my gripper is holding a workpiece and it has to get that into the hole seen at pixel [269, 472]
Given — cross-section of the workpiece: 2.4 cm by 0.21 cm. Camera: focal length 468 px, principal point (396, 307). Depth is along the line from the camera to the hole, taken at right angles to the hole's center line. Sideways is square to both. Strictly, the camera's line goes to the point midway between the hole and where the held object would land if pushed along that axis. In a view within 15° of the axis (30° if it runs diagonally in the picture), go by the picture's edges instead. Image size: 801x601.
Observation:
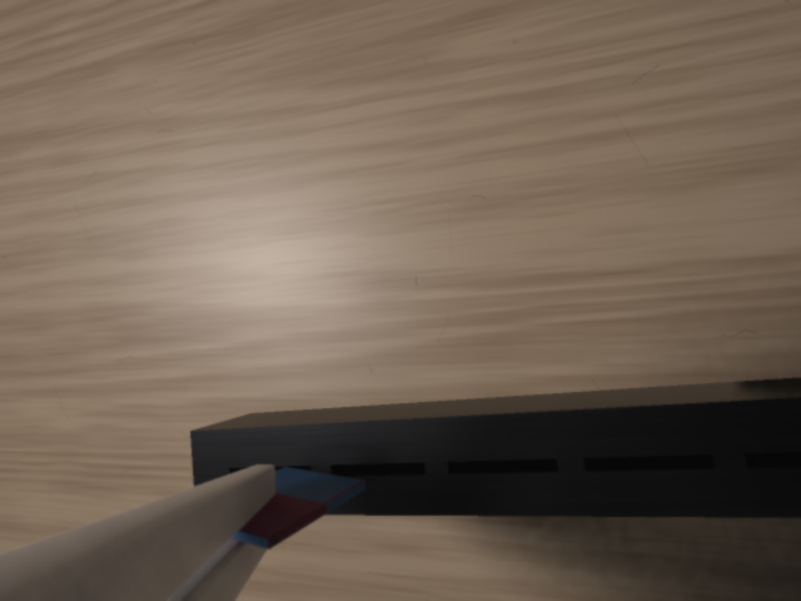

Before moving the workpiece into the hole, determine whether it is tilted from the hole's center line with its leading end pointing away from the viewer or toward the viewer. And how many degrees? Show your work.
If it were straight, the workpiece would be seen about 30° from end-on
It's seen about 40° from end-on
Its back end leans 40 - 30 = 10° away from the viewer, so its leading end points toward the viewer
So: 10° toward

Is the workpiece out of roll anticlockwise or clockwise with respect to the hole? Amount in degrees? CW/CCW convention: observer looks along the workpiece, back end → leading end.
6° clockwise

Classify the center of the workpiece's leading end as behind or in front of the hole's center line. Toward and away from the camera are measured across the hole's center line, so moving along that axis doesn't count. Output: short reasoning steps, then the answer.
Leading end at (324, 477), hole at (269, 472)
Gap along the axis ≈ 5.4 mm
Pushed straight in, it lands at (333, 471)
Its miss has a component of 57.6 px toward the viewer
Scale that way ≈ 3.44 px/mm
Offset = 57.6 / 3.44 = 16.7 mm
So: in front

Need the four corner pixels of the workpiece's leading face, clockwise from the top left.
(285, 466), (366, 480), (366, 489), (286, 474)

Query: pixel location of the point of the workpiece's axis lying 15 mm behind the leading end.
(282, 498)

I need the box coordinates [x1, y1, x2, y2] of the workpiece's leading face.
[285, 466, 366, 489]

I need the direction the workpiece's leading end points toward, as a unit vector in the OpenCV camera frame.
[0.47, 0.02, 0.88]

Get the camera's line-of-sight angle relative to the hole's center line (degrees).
35

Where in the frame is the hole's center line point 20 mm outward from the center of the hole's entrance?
(220, 497)

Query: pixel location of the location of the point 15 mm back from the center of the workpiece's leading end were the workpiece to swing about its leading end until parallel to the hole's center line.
(293, 498)
